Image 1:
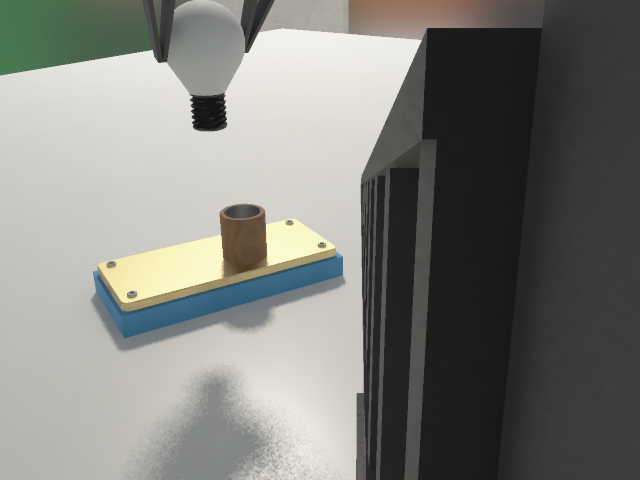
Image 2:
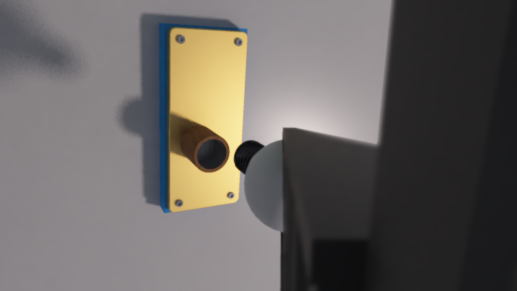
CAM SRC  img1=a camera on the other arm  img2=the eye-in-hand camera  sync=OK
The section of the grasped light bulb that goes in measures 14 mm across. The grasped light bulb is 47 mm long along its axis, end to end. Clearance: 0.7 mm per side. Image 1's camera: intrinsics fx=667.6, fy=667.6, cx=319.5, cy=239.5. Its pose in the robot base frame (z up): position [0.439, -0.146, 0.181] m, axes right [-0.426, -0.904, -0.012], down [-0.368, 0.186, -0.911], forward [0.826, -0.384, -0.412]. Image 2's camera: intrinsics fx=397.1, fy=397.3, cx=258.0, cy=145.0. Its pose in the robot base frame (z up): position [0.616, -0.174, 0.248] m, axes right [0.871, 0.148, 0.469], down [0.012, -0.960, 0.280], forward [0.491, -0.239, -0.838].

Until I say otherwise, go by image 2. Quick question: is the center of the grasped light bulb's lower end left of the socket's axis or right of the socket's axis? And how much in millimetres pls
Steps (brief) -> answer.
Leading end at (248, 155), socket at (212, 154)
Gap along the axis ≈ 38.2 mm
Pushed straight in, it lands at (212, 131)
Its miss has a component of 1.7 px right
Scale that way ≈ 1.96 px/mm
Offset = 1.7 / 1.96 = 0.9 mm
Answer: Right, 0.9 mm
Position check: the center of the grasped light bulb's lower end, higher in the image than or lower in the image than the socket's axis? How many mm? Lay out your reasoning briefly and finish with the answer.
Leading end at (248, 155), socket at (212, 154)
Gap along the axis ≈ 38.2 mm
Pushed straight in, it lands at (212, 131)
Its miss has a component of 22.3 px up in the image
Scale that way ≈ 1.97 px/mm
Offset = 22.3 / 1.97 = 11.3 mm
Answer: Higher, 11.3 mm
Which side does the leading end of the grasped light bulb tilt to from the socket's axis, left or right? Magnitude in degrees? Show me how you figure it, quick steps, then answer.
Leading end at (248, 155)
20 mm back along its center line: (273, 172)
If it were straight, that would be at (273, 172)
The difference has a component of 0.7 px left
At about 2.48 px/mm, that's 0.7 / 2.48 = 0.3 mm
Its back end leans asin(0.3 / 20) = 1° that way, so its leading end points right
Answer: Right, 1°
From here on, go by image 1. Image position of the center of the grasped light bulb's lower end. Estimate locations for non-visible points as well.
(210, 127)
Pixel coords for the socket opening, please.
(242, 211)
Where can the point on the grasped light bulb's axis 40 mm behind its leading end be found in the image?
(201, 20)
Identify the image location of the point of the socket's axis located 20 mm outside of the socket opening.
(239, 166)
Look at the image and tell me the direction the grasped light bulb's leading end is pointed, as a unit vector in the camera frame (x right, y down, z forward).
[0.01, 0.91, 0.42]
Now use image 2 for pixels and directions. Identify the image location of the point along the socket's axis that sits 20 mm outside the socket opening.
(228, 167)
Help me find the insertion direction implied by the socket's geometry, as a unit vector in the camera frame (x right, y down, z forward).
[-0.47, -0.28, 0.84]
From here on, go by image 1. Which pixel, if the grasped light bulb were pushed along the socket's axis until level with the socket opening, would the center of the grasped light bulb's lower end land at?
(217, 217)
